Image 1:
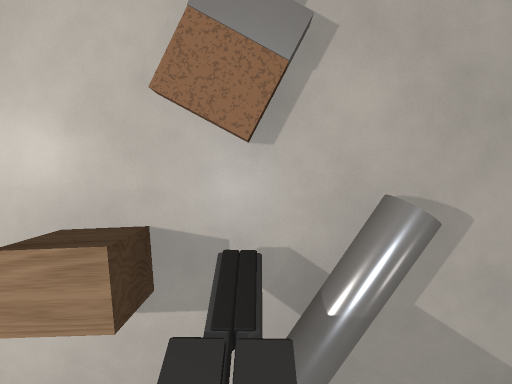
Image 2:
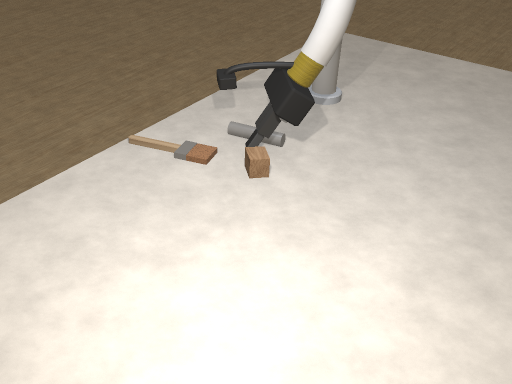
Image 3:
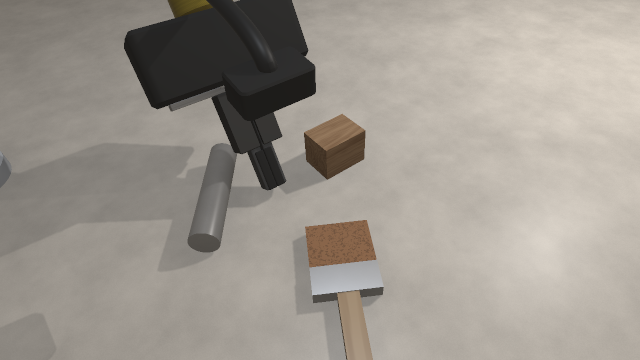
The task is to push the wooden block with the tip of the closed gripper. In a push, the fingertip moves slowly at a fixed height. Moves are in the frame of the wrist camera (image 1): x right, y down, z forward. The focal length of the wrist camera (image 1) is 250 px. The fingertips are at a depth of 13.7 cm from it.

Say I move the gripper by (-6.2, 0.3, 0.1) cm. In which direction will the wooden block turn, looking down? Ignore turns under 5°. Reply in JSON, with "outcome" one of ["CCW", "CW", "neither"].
{"outcome": "neither"}

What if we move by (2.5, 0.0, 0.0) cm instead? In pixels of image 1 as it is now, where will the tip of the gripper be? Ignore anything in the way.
(285, 261)
